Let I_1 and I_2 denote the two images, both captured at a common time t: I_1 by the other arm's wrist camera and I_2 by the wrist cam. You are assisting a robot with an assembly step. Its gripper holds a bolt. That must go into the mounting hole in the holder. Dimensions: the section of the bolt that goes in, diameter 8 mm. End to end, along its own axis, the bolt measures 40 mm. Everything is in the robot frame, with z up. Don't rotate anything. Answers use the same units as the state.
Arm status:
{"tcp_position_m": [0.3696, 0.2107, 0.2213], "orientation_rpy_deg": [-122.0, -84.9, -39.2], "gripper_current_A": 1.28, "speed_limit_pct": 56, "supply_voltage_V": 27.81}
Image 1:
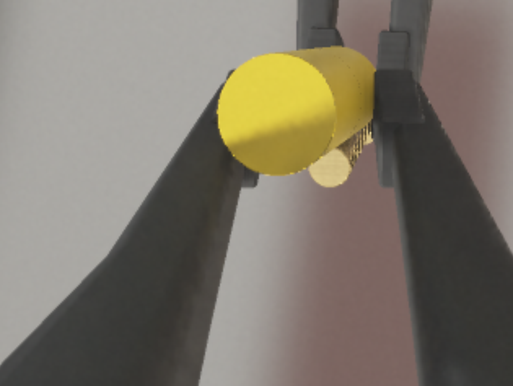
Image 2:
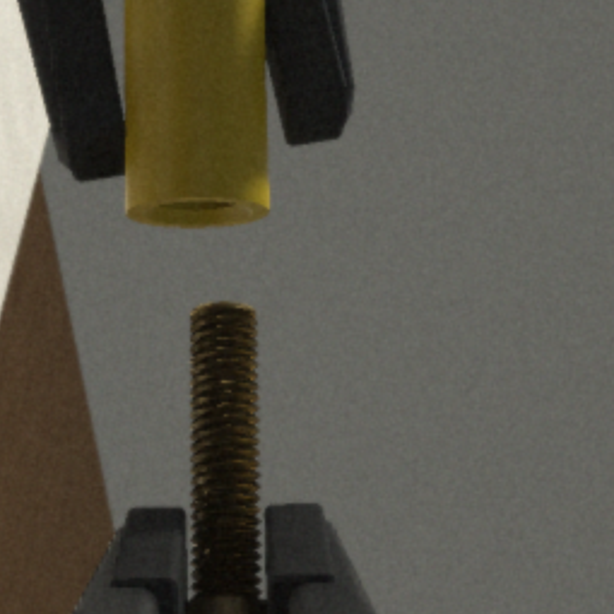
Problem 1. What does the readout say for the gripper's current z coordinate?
0.2213 m
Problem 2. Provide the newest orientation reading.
[-122.0, -84.9, -39.2]
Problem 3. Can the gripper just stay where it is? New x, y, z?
[0.3696, 0.2107, 0.2213]
